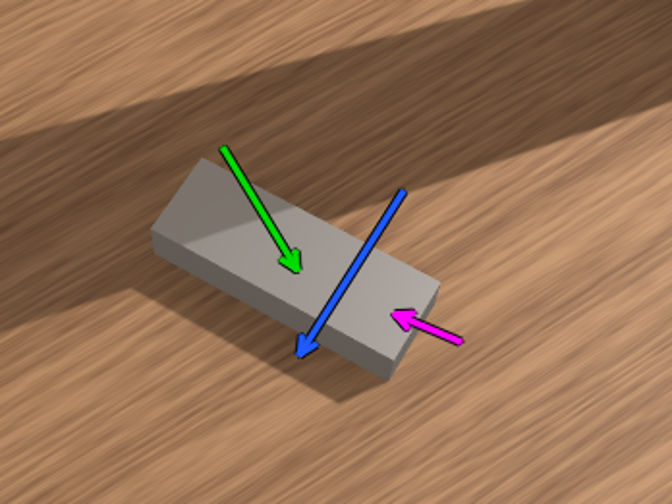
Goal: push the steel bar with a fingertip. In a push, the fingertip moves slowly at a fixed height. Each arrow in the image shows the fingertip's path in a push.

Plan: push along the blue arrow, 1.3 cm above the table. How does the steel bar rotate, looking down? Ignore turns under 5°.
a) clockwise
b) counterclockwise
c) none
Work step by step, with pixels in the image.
The push goes from [402, 192] to [300, 353].
In the image, it goes mostly down.
The center of mass is at [293, 267].
The push's line passes right of the center of mass.
Pushing down, right of the center of mass, turns it clockwise.
Answer: a
